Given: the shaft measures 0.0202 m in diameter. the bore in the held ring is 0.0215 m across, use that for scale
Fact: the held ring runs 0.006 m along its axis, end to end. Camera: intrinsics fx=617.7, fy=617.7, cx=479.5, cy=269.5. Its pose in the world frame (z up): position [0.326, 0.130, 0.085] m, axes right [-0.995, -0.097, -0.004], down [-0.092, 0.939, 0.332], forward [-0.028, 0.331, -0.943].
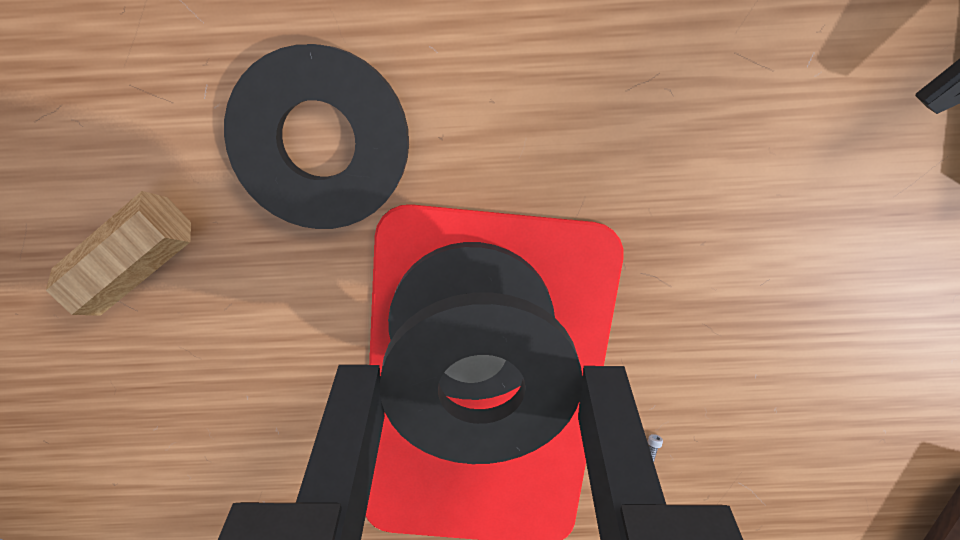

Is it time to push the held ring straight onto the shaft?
No. Swing the held ring's rear end 3 degrees to the left and 9 degrees nearer to the camera, pivoting on its leading end. Move the held ring 3 mm to the left. Then guide it straight on.
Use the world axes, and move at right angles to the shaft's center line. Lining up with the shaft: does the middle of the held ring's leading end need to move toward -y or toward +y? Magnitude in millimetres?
0 mm
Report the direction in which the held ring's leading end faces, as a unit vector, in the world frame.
[0.06, -0.15, -0.99]
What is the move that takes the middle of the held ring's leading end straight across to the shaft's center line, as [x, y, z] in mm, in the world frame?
[2.8, 0.0, 0.0]
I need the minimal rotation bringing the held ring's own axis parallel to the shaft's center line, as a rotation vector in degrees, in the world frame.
[9, 3, 0]
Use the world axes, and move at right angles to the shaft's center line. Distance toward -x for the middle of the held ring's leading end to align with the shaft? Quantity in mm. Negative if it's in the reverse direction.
-3
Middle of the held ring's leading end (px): (480, 376)
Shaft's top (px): (470, 350)
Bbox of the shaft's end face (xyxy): [434, 316, 507, 382]
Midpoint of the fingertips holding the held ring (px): (481, 388)
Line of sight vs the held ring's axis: 38 degrees
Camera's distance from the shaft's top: 17.1 cm
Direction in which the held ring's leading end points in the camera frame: [-0.04, -0.48, 0.88]
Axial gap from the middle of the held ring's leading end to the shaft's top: 14 mm
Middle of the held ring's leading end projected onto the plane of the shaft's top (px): (480, 351)
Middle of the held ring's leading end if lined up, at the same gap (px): (469, 375)
